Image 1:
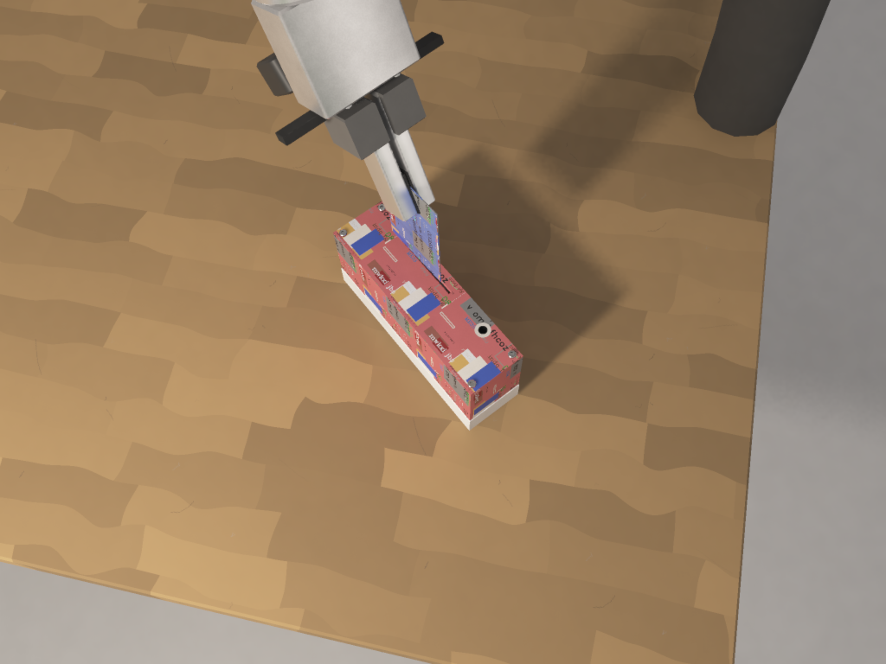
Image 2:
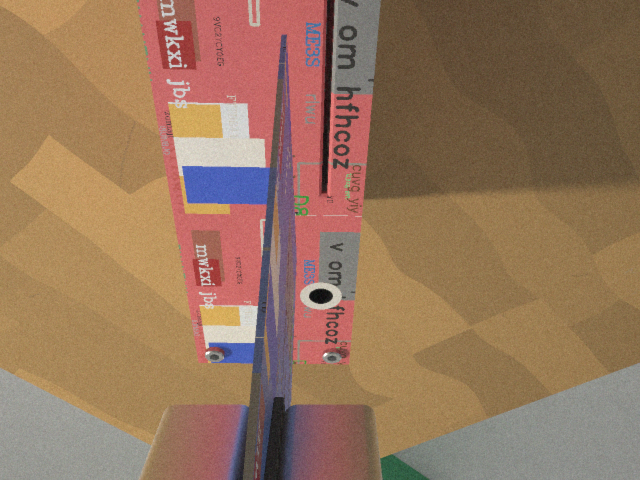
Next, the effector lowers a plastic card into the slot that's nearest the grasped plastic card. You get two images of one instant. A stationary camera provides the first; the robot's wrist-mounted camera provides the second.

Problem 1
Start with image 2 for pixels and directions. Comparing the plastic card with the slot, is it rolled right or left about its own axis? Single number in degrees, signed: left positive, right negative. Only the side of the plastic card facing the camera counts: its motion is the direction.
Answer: 2
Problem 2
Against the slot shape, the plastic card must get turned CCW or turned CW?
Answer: CW
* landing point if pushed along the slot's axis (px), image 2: (293,94)
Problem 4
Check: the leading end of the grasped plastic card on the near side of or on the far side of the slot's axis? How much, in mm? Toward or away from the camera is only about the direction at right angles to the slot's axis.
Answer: near side, 1.1 mm
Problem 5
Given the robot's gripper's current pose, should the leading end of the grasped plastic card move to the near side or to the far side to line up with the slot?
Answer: far side
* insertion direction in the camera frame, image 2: [-0.01, -0.71, 0.70]
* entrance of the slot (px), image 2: (327,100)
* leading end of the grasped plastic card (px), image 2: (290,162)
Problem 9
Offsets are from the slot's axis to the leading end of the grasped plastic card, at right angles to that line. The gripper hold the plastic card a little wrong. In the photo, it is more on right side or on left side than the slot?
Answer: Left side
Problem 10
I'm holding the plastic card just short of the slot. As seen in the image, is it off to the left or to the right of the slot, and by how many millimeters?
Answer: To the left, 7.3 mm
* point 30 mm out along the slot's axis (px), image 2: (328,194)
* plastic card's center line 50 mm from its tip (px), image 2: (277,389)
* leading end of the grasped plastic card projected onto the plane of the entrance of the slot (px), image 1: (417,270)
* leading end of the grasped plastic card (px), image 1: (416,255)
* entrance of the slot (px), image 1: (426,266)
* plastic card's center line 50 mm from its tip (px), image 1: (412,217)
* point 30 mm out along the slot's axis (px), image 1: (425,245)
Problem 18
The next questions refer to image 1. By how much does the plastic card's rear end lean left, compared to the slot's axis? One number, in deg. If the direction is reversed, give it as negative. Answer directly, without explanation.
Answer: 0
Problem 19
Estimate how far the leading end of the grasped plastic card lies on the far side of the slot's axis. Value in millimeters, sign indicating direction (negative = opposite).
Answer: -3.0
